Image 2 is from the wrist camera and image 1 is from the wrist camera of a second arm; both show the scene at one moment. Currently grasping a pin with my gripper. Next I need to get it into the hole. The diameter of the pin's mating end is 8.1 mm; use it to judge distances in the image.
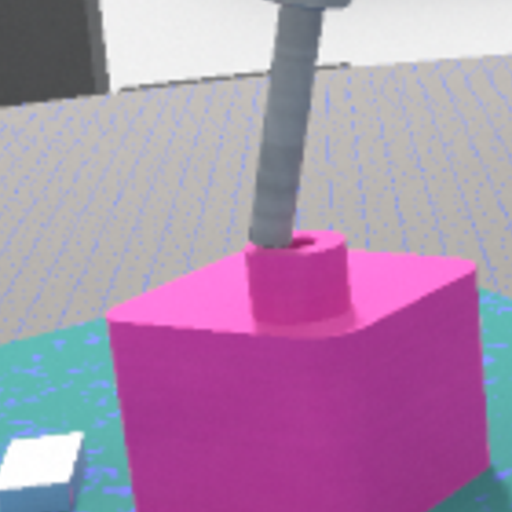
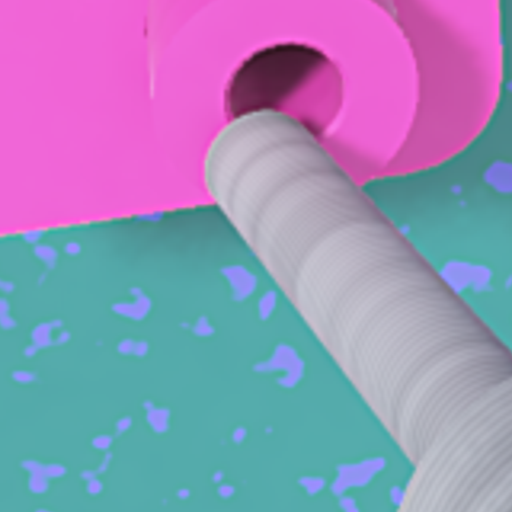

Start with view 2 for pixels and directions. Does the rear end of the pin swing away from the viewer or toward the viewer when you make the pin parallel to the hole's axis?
away
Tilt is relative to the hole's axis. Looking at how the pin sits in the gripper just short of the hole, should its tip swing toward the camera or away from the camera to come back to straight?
Its tip should swing 2° toward the camera.
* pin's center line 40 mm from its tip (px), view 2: (490, 439)
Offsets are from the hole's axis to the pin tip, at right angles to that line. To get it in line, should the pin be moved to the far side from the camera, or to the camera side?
To the camera side, 4.0 mm.
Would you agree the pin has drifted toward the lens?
No
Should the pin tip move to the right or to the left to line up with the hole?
right
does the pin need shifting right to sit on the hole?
yes
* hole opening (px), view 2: (287, 97)
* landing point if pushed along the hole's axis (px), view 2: (256, 153)
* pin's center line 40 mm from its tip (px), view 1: (298, 33)
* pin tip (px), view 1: (269, 242)
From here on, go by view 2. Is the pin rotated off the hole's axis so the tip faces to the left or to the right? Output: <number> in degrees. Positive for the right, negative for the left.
-14
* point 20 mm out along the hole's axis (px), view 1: (284, 138)
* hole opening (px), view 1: (294, 242)
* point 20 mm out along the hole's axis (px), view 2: (319, 239)
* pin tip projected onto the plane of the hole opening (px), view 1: (270, 247)
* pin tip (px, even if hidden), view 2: (257, 160)
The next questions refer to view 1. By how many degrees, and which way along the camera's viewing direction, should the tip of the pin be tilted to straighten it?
6° toward the camera
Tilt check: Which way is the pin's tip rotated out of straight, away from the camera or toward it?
The tip is rotated 6° away from the camera.
